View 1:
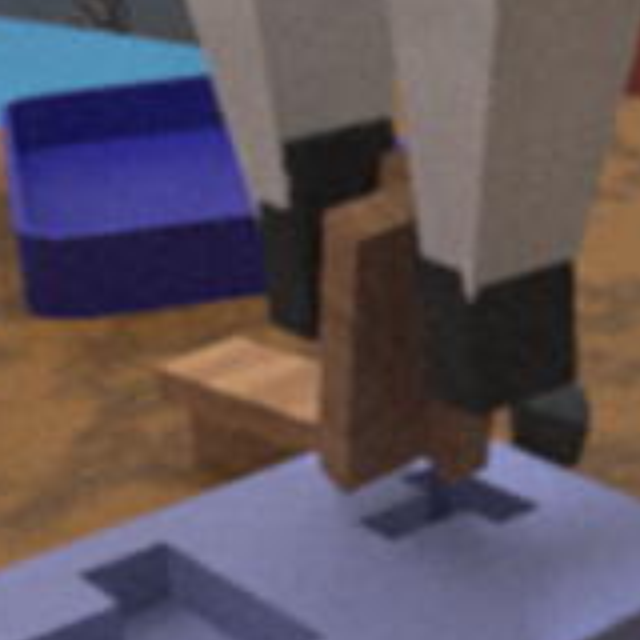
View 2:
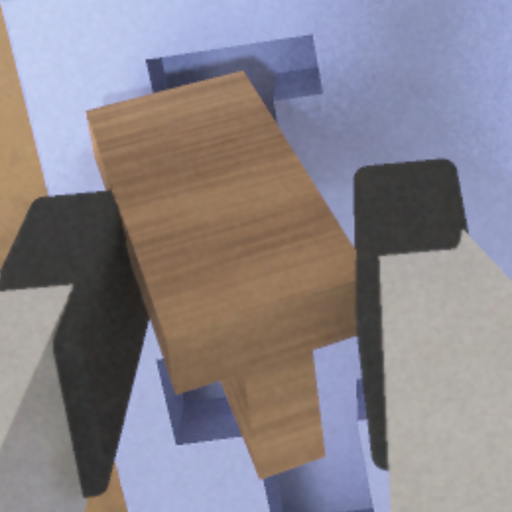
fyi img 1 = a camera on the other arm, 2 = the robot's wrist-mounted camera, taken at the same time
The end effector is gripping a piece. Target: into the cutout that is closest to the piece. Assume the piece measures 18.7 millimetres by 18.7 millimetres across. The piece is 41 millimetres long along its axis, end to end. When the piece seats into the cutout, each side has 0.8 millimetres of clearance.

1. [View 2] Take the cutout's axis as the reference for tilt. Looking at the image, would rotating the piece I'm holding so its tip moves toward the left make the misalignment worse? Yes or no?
Yes

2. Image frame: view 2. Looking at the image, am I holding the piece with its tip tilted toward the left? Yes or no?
Yes

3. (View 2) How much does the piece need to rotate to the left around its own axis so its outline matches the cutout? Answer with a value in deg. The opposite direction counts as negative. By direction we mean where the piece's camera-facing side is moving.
3

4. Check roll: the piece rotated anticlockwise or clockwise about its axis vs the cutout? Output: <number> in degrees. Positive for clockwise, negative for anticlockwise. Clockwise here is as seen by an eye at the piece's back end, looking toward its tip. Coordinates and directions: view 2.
3

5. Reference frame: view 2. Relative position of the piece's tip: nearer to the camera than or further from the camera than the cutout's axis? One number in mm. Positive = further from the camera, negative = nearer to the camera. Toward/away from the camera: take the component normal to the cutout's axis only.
4

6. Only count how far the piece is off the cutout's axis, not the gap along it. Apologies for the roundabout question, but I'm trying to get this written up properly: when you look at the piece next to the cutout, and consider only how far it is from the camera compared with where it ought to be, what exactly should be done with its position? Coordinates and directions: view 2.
Move it closer to the camera
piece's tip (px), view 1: [389, 453]
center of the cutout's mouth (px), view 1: [433, 506]
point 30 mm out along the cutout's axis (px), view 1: [422, 288]
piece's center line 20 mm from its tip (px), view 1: [396, 338]
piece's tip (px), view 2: [176, 158]
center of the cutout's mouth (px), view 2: [244, 124]
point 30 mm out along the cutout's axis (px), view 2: [220, 253]
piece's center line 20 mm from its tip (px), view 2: [220, 255]
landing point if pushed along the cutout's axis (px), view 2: [182, 138]
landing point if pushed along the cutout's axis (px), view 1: [391, 490]
